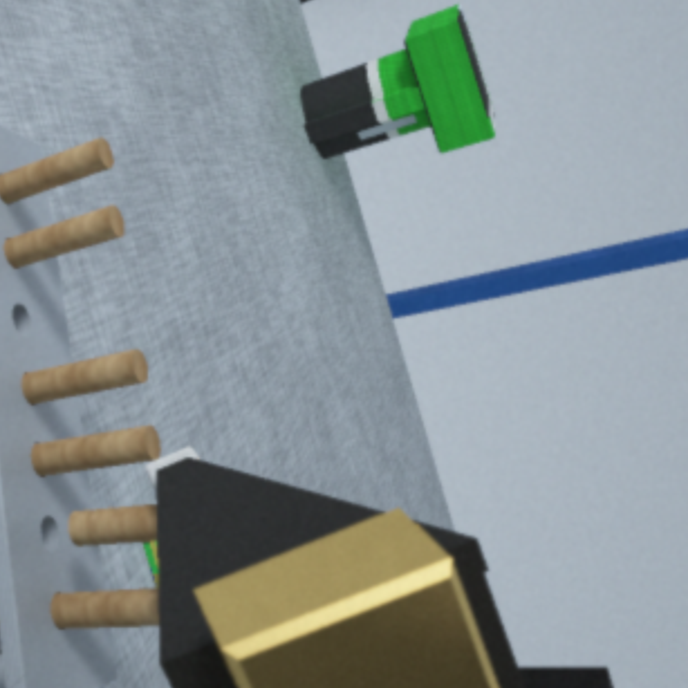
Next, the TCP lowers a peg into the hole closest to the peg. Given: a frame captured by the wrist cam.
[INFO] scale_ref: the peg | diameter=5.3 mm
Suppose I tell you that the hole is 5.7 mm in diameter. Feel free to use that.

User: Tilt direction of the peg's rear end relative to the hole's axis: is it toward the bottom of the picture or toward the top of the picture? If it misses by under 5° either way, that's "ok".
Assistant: ok
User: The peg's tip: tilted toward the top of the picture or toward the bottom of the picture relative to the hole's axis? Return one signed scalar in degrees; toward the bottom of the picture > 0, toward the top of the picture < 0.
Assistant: -1
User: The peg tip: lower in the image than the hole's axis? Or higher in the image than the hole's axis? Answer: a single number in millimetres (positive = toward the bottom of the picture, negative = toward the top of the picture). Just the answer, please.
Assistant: 0
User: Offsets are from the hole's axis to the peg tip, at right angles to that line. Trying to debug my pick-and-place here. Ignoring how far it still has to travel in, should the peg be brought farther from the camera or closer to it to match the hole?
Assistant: Farther
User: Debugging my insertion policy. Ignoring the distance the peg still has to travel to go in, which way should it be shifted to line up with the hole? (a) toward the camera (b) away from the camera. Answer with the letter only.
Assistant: b
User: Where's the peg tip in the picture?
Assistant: (76, 528)
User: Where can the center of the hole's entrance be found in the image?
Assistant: (50, 533)
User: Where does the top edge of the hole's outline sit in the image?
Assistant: (47, 515)
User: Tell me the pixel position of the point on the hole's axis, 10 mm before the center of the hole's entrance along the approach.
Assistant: (106, 528)
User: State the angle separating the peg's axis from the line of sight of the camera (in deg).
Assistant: 61
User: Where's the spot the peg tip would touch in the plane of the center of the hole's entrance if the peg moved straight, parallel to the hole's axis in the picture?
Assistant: (46, 531)
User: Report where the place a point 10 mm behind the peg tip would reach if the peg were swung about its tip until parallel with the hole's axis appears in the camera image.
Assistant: (135, 523)
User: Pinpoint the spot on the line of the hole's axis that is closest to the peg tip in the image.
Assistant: (80, 530)
